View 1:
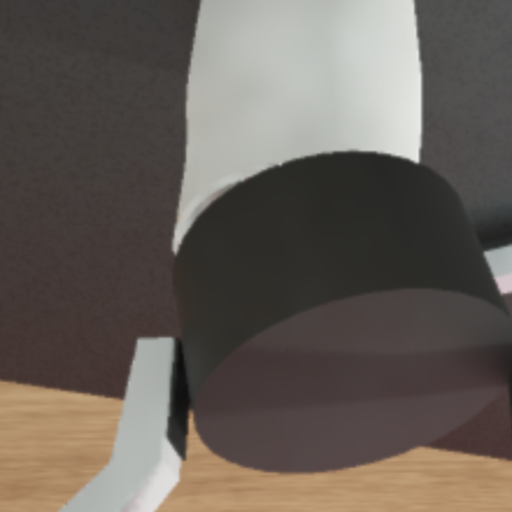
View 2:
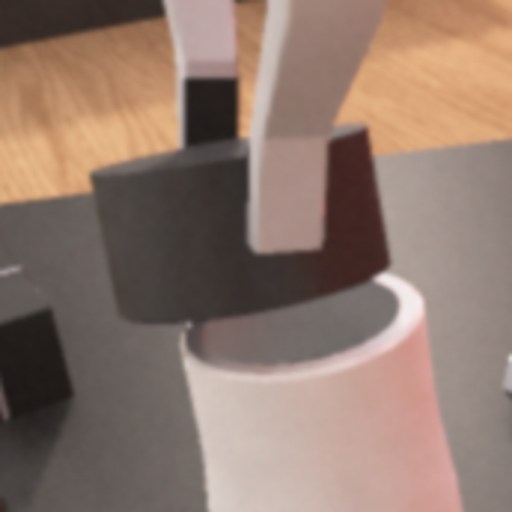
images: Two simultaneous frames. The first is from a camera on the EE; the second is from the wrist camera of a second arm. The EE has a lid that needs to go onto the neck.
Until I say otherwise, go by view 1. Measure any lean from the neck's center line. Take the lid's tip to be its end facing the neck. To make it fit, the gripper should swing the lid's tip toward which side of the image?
Right

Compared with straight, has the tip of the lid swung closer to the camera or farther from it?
closer

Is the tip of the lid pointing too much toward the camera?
Yes

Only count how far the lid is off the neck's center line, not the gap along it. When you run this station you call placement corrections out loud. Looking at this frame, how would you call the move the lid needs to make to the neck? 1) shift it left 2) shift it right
1

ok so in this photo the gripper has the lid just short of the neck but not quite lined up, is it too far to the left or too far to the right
too far to the right

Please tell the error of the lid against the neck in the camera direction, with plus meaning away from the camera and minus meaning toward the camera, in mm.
-6.1 mm

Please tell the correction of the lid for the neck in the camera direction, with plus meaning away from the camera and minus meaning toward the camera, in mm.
+6.1 mm
